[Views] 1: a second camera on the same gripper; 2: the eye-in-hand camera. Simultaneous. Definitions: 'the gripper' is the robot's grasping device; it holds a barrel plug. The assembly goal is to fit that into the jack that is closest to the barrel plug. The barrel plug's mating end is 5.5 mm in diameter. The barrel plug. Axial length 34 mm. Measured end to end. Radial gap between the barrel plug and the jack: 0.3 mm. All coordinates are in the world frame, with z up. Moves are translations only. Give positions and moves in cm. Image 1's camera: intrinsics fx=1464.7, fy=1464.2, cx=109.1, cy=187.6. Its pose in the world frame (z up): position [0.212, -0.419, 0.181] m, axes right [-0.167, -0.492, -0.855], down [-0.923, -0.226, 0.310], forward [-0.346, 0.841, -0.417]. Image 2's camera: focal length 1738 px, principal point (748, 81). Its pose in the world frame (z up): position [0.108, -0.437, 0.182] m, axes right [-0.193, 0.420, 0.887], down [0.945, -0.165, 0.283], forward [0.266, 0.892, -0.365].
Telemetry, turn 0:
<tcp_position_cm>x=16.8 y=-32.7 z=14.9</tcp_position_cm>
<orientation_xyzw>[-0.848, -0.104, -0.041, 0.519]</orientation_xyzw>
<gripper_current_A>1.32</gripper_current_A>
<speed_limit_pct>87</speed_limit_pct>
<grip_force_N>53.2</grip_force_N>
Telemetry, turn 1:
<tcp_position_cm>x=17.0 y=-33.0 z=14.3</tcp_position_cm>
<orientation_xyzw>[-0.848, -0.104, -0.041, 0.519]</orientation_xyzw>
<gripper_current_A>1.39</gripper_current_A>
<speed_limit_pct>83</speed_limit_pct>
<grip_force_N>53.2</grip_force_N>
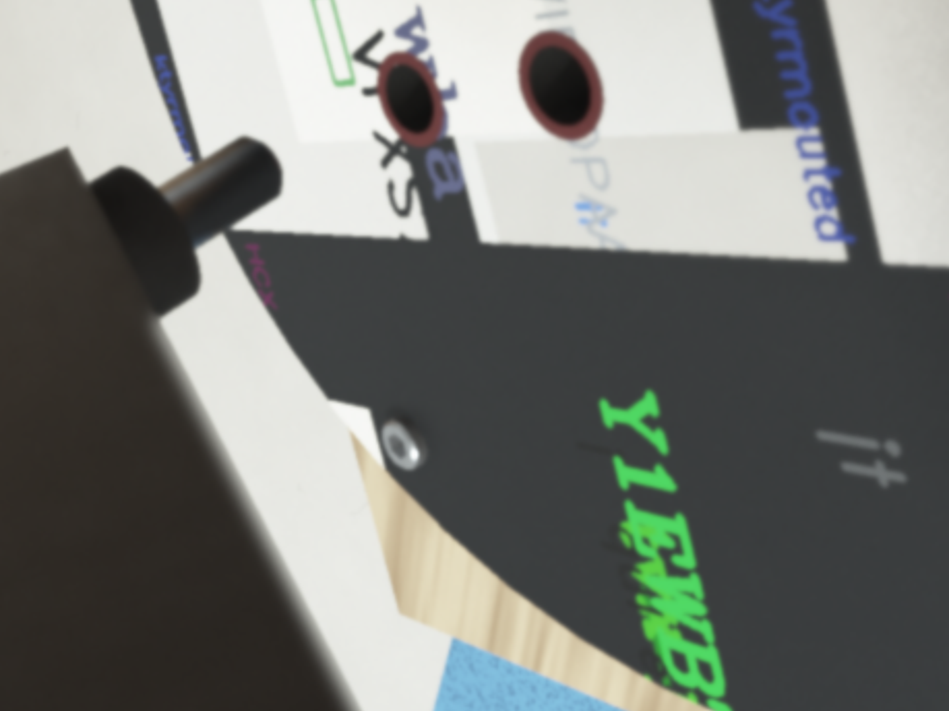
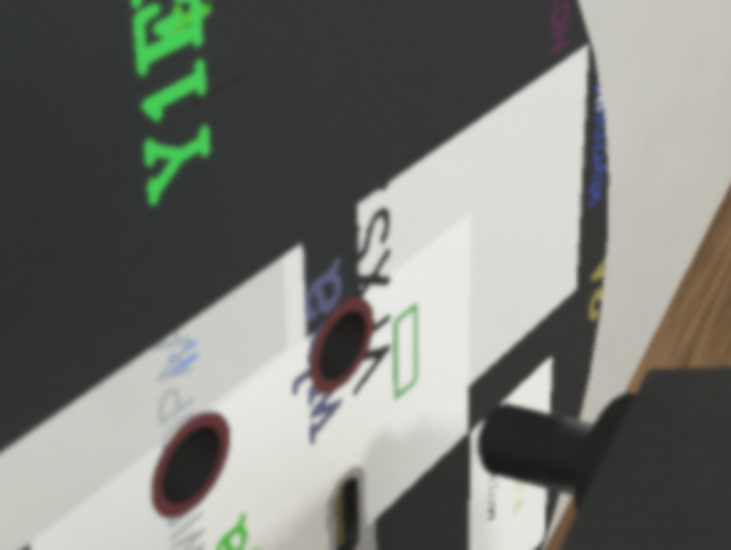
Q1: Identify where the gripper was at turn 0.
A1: x=16.8 y=-32.7 z=14.9

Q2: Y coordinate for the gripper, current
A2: -33.0 cm

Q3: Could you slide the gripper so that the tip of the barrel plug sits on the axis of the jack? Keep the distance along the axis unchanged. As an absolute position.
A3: x=17.0 y=-32.7 z=14.3
